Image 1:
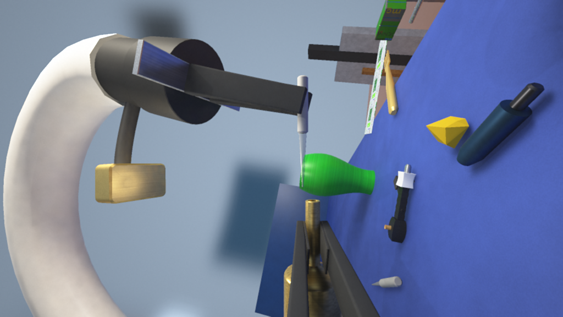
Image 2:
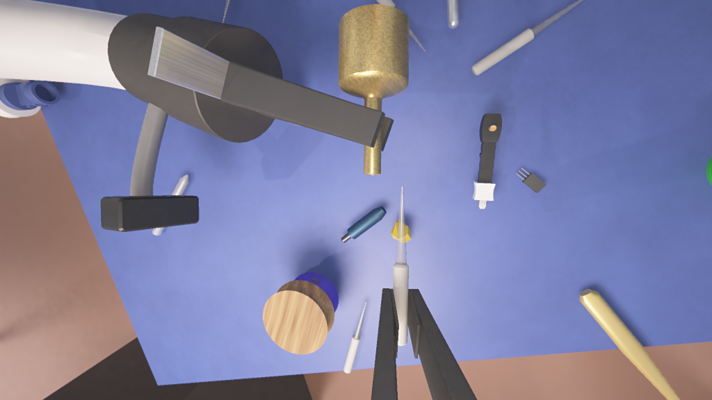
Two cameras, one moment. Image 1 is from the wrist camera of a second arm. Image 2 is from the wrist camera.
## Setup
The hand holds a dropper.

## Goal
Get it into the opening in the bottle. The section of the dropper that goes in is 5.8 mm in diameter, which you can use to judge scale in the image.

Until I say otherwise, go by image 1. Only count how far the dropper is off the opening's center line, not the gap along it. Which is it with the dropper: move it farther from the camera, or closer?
Move it closer to the camera, 17.8 mm.
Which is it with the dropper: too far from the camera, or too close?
Too far from the camera, 17.8 mm.
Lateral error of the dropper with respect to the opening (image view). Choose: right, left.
Left
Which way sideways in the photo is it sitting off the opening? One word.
left
